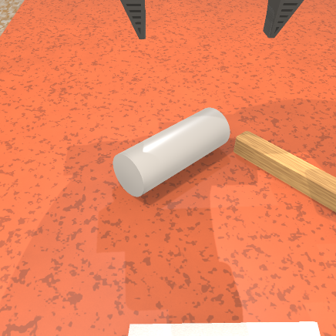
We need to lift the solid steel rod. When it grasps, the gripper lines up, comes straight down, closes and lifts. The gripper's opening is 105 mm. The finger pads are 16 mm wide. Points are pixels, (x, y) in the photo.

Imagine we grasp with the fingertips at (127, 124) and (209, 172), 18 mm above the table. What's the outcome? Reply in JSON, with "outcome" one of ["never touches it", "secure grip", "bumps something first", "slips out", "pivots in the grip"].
{"outcome": "secure grip"}
